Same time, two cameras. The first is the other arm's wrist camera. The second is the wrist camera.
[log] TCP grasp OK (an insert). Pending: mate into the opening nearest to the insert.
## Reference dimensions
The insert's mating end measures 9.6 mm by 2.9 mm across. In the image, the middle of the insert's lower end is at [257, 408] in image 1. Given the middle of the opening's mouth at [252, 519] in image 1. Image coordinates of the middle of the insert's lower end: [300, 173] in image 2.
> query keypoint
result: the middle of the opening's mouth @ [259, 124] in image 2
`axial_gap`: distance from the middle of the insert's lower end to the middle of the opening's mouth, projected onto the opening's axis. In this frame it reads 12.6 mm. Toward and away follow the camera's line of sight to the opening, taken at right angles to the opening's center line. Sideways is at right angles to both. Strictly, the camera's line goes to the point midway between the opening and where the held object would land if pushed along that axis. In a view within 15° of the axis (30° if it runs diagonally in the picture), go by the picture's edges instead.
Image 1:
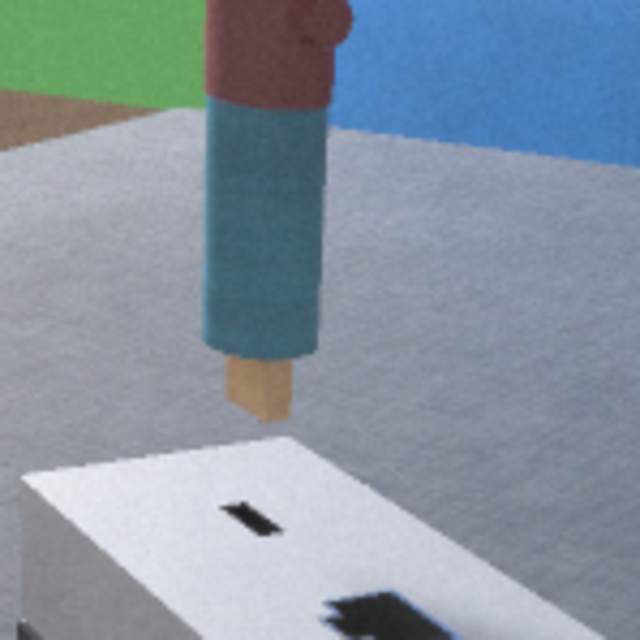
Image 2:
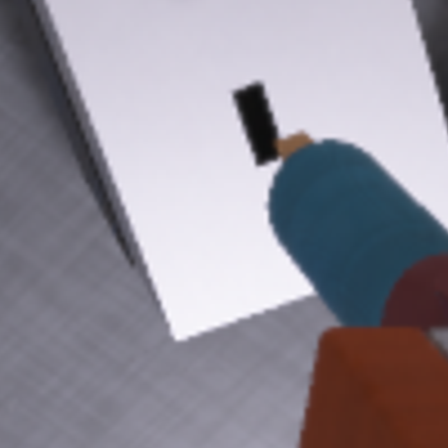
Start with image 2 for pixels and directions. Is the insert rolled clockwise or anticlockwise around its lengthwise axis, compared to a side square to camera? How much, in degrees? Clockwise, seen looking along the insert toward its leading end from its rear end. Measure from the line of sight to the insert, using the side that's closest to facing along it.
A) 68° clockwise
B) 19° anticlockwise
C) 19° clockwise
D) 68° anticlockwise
C
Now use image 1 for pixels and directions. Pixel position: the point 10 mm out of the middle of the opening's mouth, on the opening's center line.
[255, 431]
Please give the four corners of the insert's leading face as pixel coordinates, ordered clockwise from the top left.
[226, 398], [249, 395], [288, 419], [265, 423]
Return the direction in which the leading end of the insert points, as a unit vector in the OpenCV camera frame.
[0.02, 0.91, 0.42]
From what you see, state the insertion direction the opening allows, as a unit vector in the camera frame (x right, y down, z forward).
[0.01, 0.91, 0.42]
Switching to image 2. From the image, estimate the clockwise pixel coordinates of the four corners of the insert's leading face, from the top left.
[274, 141], [302, 130], [326, 205], [299, 214]
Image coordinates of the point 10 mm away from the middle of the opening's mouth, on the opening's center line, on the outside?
[292, 163]
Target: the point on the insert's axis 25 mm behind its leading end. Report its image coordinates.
[411, 298]
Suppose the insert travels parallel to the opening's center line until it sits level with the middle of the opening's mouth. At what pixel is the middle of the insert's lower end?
[257, 124]
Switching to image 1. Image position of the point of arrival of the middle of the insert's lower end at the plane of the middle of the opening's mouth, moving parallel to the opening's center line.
[253, 519]
